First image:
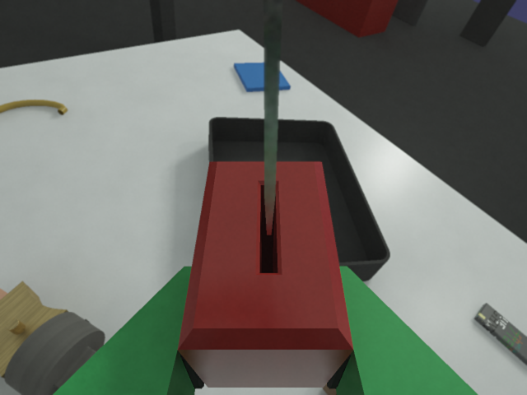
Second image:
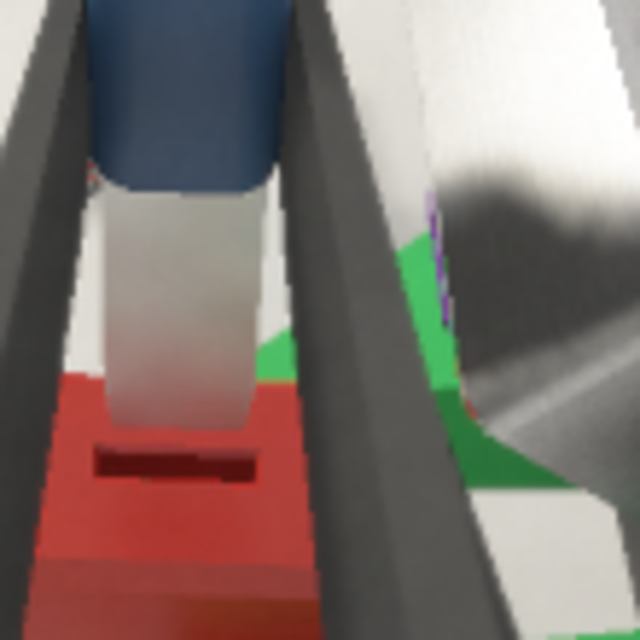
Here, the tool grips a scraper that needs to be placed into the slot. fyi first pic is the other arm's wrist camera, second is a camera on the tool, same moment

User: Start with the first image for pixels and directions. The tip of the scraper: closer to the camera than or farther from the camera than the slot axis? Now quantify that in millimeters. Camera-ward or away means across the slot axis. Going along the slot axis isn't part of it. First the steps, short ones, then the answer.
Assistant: The first image: tip at (268, 194), slot at (268, 222)
The second image: tip at (178, 426), slot at (177, 464)
Let g be the gap along the axis, d the offset away from the first image's camera, and s the offset to the right in the first image
s ≈ 0.0 mm
In the first image it looks 3.8 mm out along the axis: 0.58 g + 0.81 d = 3.8
In the second image it looks 0.0 mm across the axis (right is positive): -1.0 d + 0.02 s = 0.0
Solving: g = 6.6 mm, d = 0.0 mm
Answer: 0.0 mm
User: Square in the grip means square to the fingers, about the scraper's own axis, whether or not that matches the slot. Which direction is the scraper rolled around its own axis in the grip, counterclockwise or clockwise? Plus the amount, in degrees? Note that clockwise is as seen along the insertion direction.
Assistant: 0°
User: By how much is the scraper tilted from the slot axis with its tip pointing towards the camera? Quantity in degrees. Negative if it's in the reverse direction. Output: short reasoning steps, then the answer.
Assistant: Tip at (268, 194)
20 mm back along its center line: (270, 42)
If it were straight, that would be at (270, 42)
The difference has a component of 0.0 px farther from the camera
At about 5.15 px/mm, that's 0.0 / 5.15 = 0.0 mm
Its tail end leans asin(0.0 / 20) = 0° that way
Answer: 0
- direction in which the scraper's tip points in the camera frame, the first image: [0.00, 0.65, 0.76]
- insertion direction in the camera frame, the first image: [0.00, 0.65, 0.76]
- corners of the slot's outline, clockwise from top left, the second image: (99, 448), (256, 454), (256, 479), (97, 474)
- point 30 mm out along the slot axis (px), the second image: (181, 277)
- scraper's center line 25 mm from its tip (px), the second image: (182, 266)
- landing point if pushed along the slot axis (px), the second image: (177, 464)
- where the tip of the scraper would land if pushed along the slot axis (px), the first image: (268, 222)
